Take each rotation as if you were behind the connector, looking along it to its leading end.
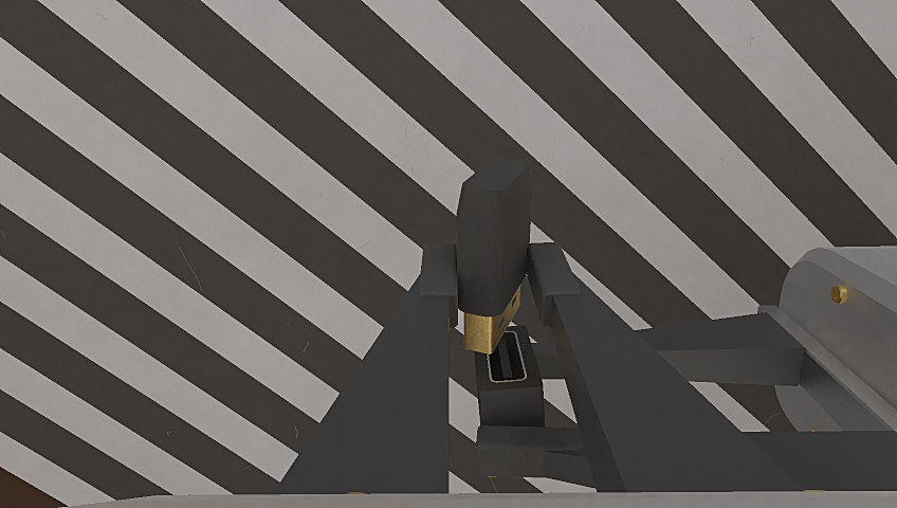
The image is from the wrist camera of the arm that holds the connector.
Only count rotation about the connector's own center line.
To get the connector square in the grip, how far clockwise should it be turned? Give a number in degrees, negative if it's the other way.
-22
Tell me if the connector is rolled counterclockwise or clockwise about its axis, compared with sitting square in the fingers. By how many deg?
clockwise, 22°
